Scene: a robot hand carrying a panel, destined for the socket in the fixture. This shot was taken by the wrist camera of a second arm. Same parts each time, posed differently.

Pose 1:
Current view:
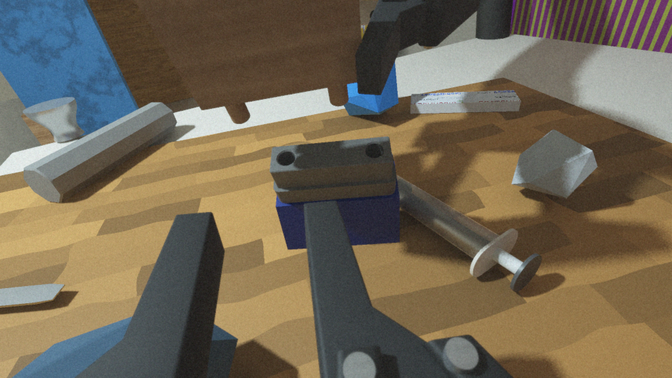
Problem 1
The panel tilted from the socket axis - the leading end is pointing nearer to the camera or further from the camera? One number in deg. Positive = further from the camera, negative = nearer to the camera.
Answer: -3

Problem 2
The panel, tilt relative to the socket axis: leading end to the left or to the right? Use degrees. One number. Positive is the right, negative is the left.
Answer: 0

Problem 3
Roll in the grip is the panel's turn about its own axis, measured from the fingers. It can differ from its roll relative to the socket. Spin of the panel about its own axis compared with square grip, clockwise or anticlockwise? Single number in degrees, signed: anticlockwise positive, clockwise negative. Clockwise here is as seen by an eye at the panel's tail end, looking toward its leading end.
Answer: 21

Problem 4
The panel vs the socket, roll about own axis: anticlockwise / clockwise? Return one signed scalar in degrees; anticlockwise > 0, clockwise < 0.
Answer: 6
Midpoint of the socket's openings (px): (329, 153)
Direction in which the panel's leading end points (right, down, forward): [0.13, 0.57, 0.81]
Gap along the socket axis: 23.1 mm

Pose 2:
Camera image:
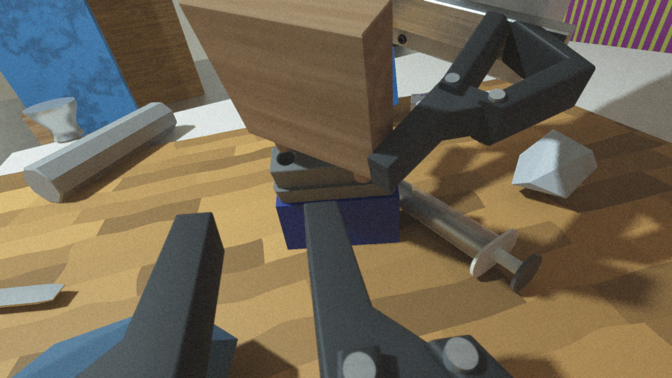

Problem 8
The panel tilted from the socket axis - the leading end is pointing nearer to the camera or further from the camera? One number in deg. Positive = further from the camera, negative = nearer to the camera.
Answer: -2

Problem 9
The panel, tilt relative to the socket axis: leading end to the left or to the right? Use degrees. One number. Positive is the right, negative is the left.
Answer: 2

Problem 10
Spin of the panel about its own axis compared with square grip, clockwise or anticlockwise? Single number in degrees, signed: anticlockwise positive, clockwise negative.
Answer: 12

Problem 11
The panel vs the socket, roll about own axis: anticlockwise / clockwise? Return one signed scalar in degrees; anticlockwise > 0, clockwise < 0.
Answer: -31
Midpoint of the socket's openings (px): (329, 153)
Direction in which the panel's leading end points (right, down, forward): [0.15, 0.54, 0.83]
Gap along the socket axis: 4.0 mm

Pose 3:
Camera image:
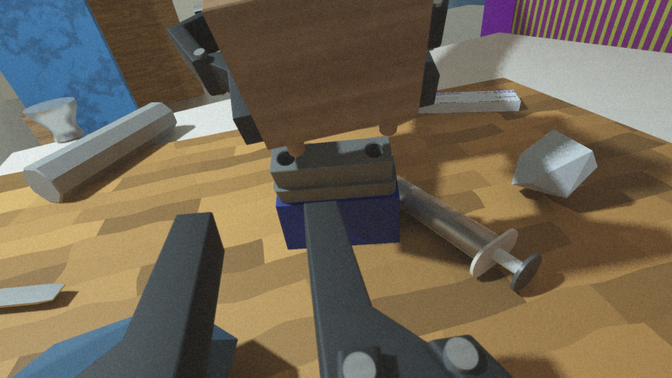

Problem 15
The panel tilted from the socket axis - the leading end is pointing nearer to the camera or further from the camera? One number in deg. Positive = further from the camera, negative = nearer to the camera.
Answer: 0

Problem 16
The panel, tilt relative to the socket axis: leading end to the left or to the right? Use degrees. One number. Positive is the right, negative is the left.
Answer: 1

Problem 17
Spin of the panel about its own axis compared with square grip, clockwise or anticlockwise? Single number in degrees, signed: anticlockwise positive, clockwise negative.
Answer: 0

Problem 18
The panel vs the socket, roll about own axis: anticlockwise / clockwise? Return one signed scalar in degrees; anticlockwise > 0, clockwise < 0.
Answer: 9
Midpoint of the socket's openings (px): (329, 153)
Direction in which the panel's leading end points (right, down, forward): [0.12, 0.52, 0.84]
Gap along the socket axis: 7.3 mm

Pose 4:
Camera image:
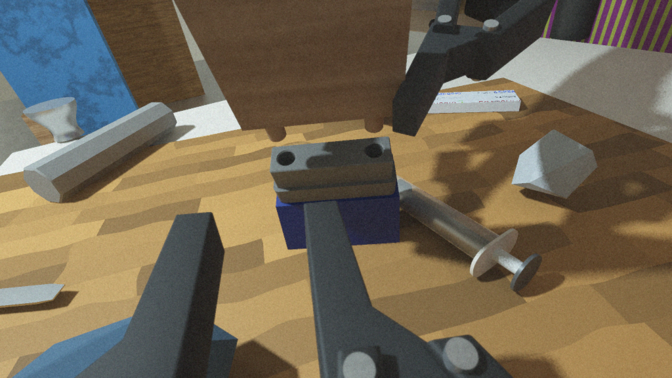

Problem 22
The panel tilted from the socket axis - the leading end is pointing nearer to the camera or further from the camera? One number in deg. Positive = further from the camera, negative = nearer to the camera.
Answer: 0

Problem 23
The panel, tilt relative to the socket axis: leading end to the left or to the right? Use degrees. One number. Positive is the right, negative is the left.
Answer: 0

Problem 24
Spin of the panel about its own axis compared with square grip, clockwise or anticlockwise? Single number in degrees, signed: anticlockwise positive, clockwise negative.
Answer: 26

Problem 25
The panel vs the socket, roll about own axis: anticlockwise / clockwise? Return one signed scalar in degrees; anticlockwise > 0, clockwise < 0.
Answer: 0
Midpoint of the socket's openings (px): (329, 153)
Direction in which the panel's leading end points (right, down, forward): [0.11, 0.53, 0.84]
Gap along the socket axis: 14.3 mm

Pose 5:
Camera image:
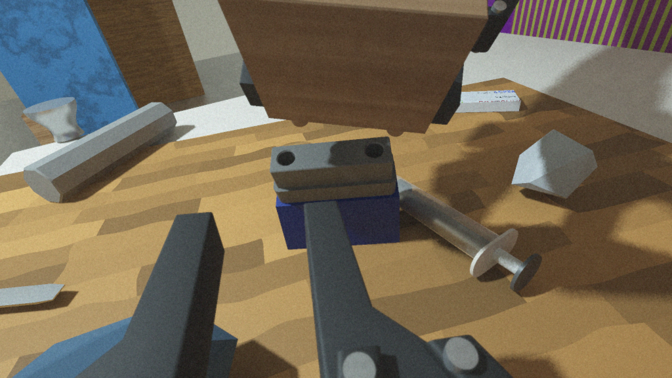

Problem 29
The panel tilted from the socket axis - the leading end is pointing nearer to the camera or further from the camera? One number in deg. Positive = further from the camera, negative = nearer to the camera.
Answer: 16

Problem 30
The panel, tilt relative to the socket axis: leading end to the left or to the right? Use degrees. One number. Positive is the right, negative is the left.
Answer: -4

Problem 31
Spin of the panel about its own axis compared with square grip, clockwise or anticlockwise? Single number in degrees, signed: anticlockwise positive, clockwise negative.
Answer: 0

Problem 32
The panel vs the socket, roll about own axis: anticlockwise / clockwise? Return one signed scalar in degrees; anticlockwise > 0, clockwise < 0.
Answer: -9
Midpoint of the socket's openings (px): (329, 153)
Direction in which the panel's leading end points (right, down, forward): [0.02, 0.29, 0.96]
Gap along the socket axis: 12.9 mm

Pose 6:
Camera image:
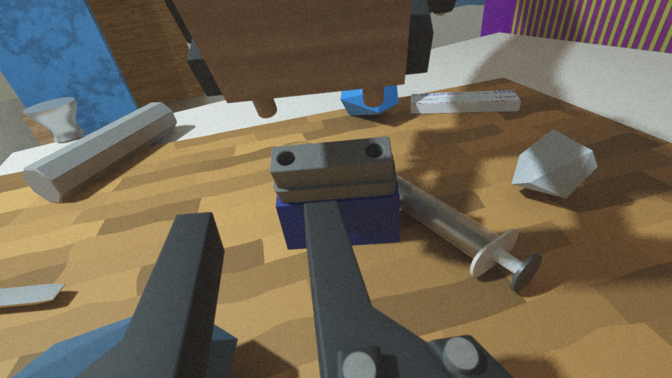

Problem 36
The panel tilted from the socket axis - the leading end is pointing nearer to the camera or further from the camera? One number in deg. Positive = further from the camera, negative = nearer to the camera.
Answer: 0

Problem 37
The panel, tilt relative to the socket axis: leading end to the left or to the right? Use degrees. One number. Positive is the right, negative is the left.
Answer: 0

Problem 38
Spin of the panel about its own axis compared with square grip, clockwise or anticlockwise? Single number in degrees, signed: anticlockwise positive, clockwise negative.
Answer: 0

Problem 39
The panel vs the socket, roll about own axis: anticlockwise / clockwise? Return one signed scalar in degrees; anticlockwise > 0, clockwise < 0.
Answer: 0
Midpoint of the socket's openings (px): (329, 153)
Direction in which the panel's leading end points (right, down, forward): [0.11, 0.52, 0.84]
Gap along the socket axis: 28.2 mm

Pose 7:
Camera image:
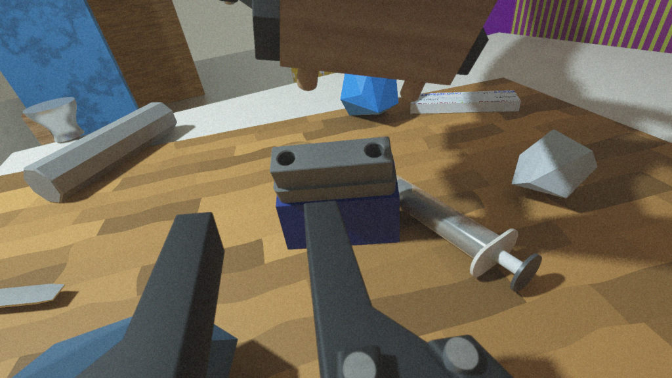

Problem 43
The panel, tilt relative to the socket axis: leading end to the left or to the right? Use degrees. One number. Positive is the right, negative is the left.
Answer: -15

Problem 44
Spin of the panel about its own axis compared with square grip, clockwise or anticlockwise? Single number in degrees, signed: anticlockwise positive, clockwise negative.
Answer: -4

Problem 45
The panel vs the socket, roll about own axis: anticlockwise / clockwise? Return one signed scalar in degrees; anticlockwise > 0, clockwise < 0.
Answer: 0
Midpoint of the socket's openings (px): (329, 153)
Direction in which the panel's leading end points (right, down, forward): [-0.15, 0.53, 0.84]
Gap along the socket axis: 27.6 mm

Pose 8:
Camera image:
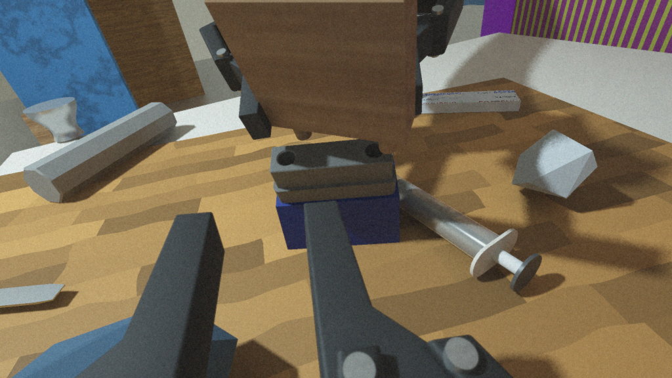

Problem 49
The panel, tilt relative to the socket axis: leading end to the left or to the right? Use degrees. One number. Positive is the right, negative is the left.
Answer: 4

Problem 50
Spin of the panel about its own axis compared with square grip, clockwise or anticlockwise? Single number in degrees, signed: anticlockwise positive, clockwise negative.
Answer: -21

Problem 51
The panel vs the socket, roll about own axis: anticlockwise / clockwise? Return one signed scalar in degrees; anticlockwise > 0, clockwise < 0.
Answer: -21
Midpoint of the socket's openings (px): (329, 153)
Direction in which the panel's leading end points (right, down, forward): [0.19, 0.51, 0.84]
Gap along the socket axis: 3.0 mm
